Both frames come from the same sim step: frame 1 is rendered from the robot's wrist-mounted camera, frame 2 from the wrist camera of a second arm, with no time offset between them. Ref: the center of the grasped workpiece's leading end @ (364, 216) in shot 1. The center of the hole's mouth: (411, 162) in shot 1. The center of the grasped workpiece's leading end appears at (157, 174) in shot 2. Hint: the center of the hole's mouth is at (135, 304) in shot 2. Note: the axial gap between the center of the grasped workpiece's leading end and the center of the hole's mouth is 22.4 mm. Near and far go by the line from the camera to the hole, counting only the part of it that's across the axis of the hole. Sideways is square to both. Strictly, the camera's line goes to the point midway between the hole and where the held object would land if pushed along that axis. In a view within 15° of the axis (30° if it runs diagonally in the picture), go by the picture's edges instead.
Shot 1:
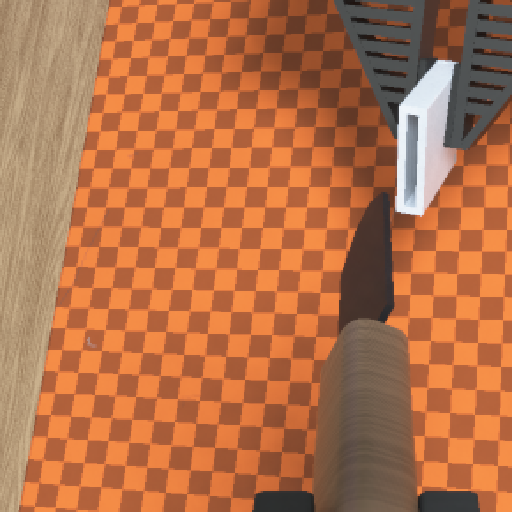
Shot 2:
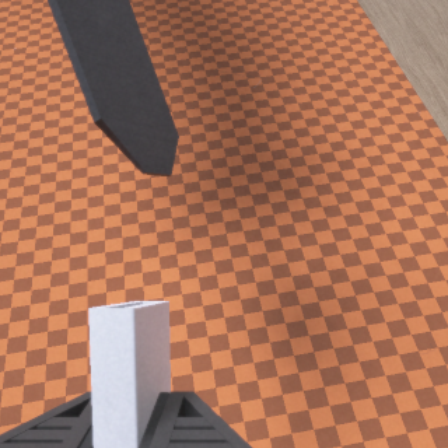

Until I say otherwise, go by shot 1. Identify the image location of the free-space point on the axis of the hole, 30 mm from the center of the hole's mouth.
(368, 222)

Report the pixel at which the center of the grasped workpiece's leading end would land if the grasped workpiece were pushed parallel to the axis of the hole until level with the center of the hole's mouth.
(396, 172)

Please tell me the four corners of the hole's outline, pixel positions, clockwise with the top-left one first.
(407, 113), (418, 115), (415, 207), (404, 205)

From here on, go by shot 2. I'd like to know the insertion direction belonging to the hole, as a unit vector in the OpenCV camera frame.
[0.00, 0.99, 0.10]

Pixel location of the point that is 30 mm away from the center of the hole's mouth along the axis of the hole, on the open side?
(130, 123)

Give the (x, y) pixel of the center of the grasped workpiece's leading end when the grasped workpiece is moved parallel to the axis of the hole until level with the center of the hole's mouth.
(160, 303)

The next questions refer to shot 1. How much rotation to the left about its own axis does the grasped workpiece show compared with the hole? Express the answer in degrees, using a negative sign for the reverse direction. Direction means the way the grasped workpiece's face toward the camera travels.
-24

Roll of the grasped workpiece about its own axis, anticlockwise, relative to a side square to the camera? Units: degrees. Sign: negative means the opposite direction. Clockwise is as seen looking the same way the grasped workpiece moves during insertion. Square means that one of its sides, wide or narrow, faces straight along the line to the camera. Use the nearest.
-23

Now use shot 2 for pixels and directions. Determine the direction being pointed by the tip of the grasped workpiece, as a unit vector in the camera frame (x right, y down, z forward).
[0.34, 0.94, 0.08]

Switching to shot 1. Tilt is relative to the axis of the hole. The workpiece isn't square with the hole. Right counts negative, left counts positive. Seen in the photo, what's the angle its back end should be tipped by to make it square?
18°

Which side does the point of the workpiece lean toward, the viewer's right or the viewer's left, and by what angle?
The viewer's left, 18°

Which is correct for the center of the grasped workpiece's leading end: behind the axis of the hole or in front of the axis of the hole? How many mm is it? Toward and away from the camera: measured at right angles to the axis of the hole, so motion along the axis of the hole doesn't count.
behind, 4.9 mm
